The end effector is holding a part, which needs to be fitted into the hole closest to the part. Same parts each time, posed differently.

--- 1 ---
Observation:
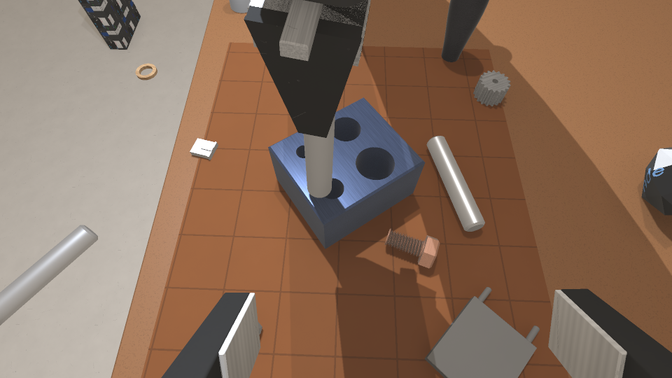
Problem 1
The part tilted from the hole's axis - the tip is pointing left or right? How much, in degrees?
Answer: 2° left
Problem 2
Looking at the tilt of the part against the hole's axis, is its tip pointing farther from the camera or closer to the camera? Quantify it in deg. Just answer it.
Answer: 1° closer
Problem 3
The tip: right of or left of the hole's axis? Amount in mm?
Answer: 10.2 mm left
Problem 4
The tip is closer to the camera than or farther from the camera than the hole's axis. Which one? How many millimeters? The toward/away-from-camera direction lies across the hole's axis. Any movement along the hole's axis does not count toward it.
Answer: 2.7 mm closer

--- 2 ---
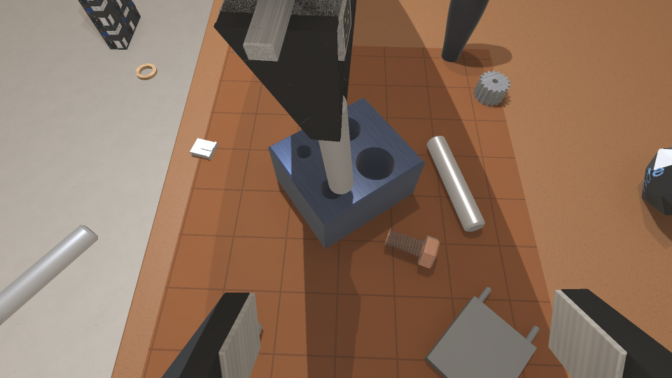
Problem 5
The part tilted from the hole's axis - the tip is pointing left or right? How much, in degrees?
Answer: 5° right
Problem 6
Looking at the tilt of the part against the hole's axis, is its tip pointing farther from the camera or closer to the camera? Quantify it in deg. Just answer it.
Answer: 4° farther
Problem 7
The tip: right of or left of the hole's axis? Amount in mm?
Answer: 7.2 mm right
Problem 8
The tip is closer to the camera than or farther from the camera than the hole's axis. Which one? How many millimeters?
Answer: 2.4 mm closer

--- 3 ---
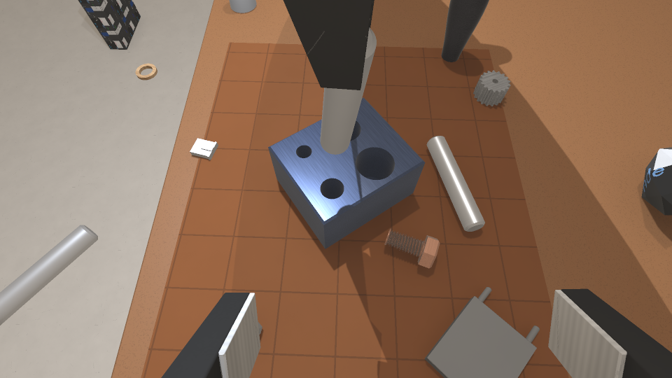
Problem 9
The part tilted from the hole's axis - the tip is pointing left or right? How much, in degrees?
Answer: 4° left
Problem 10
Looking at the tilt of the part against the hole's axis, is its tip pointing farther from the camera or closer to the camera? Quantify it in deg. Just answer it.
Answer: 13° farther
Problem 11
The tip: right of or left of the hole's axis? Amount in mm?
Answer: 2.1 mm right
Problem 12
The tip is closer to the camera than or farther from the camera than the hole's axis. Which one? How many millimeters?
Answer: 0.7 mm closer

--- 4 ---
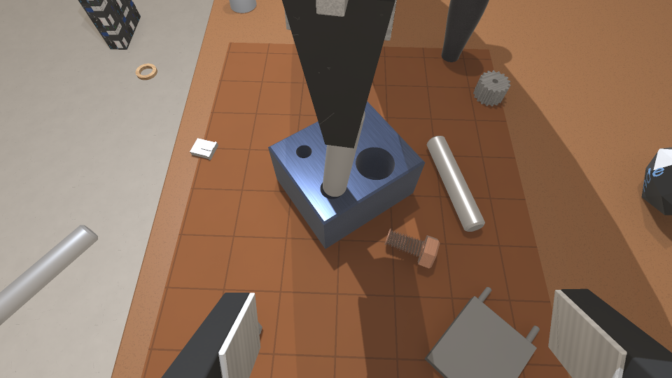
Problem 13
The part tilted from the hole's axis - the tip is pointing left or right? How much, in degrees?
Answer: 4° left
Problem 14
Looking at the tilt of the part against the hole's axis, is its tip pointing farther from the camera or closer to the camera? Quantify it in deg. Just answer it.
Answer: 5° farther
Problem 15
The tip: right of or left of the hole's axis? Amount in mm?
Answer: 1.8 mm right
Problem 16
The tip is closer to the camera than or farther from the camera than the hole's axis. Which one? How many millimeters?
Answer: 0.1 mm closer

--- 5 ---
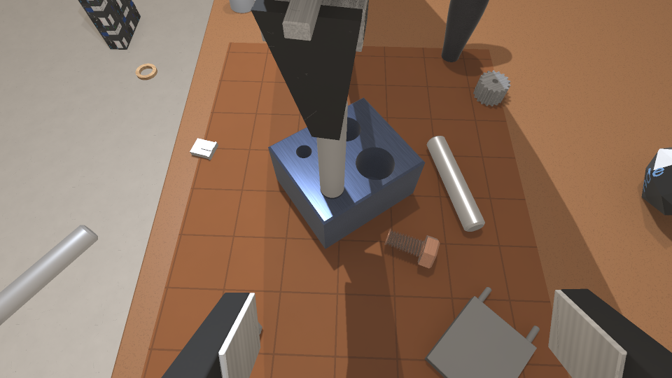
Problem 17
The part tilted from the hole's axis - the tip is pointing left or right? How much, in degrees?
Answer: 0°
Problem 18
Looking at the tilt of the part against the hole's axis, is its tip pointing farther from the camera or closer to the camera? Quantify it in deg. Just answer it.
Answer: 0°
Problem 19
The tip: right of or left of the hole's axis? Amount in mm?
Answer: 0.0 mm
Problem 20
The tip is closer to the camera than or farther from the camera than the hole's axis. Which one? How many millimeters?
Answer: 0.0 mm

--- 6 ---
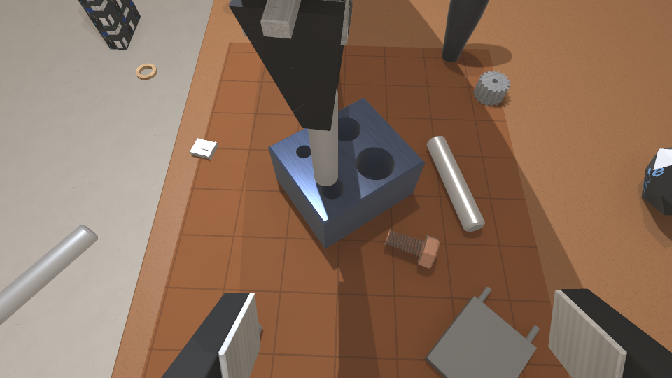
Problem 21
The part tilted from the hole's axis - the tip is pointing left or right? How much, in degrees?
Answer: 1° right
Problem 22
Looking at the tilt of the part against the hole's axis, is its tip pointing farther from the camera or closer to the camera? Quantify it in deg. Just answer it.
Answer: 3° farther
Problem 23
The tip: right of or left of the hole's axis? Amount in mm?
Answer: 4.5 mm left
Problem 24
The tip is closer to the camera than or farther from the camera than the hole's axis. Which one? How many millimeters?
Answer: 7.5 mm farther

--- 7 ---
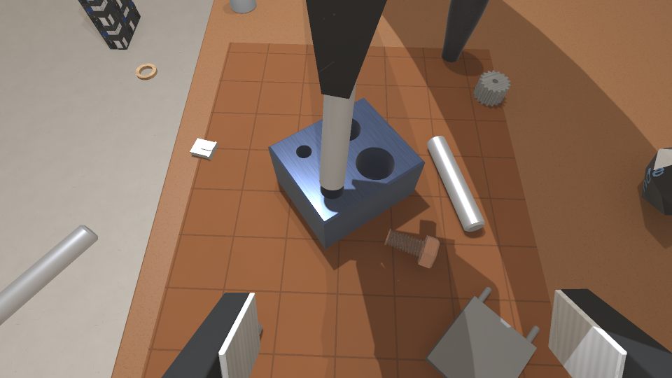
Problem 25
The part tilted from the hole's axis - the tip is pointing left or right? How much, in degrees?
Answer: 4° left
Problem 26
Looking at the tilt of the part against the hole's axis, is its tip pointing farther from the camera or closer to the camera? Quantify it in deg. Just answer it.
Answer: 18° closer
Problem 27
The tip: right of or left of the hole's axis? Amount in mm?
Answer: 0.3 mm left
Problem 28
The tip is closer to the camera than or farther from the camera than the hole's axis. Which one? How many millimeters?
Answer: 5.2 mm closer

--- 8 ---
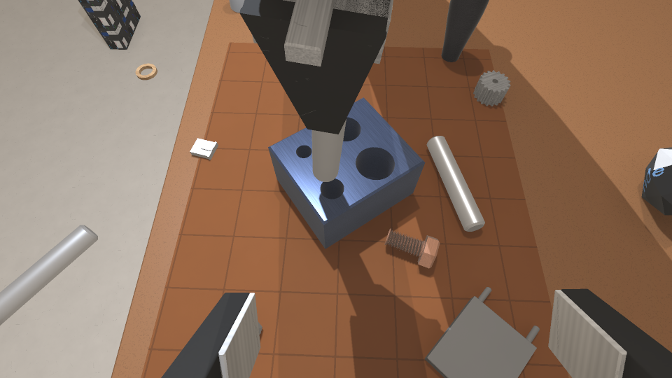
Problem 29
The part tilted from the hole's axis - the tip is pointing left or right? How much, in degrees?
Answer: 3° left
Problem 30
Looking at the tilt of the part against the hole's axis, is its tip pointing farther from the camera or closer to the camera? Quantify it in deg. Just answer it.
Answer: 9° farther
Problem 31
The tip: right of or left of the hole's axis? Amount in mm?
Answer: 4.9 mm left
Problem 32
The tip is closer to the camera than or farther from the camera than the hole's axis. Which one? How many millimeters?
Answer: 1.0 mm farther
